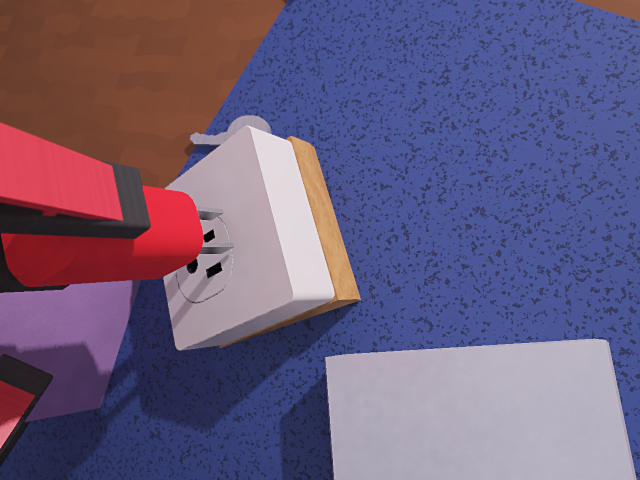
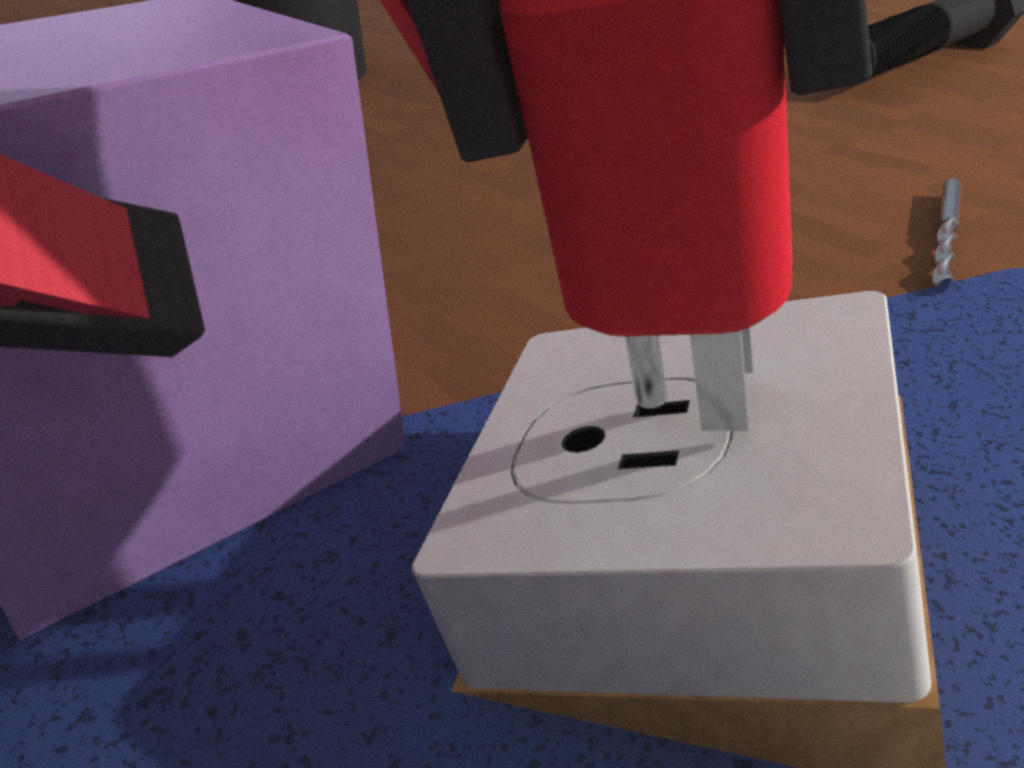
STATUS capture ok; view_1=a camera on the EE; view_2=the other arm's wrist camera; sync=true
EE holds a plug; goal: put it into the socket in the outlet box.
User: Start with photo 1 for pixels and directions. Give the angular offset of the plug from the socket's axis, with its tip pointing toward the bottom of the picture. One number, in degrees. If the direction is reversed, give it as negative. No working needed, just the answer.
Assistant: -2.9
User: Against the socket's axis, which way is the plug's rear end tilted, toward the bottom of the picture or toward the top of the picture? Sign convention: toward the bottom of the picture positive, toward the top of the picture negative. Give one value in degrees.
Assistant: 2.9
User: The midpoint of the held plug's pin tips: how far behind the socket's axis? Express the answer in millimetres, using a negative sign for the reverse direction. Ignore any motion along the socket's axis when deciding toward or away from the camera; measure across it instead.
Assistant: -7.9
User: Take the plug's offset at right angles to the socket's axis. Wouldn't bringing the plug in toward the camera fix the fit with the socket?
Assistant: No
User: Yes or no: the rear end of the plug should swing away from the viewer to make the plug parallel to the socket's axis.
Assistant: Yes
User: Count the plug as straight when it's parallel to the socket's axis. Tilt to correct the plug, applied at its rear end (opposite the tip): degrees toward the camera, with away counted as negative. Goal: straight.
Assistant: -8.3°
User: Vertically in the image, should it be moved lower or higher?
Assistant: Lower
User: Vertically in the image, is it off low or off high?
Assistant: High
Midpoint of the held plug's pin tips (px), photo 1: (212, 237)
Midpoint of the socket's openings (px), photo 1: (201, 258)
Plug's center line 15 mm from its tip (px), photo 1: (180, 236)
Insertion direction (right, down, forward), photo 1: [0.60, 0.08, 0.80]
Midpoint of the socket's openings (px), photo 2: (621, 436)
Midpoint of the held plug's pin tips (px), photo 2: (692, 399)
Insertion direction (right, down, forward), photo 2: [0.29, 0.84, 0.46]
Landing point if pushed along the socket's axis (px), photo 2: (695, 414)
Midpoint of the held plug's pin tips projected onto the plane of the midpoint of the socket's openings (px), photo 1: (217, 237)
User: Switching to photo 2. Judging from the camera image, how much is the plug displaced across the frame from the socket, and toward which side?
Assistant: 11.3 mm toward the right
